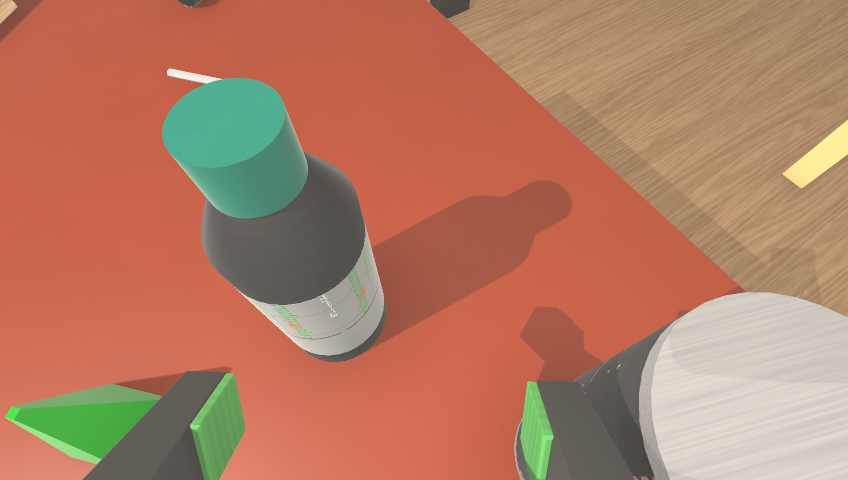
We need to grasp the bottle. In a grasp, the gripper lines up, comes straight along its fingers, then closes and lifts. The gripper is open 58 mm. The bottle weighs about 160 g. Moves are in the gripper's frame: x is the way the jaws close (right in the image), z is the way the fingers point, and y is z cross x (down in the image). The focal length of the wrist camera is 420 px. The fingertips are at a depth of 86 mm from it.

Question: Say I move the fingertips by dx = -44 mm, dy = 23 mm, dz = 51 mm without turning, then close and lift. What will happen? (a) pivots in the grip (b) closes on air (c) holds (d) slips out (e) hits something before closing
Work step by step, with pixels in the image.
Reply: Open fingertips: (187, 341) and (356, 345)
Their height above the table: 71 mm
Way in: clear.
Between the pads: nothing. They close 6 mm short of it.
Answer: b

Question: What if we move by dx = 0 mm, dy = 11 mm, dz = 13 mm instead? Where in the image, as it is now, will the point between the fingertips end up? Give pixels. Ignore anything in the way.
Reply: (388, 403)
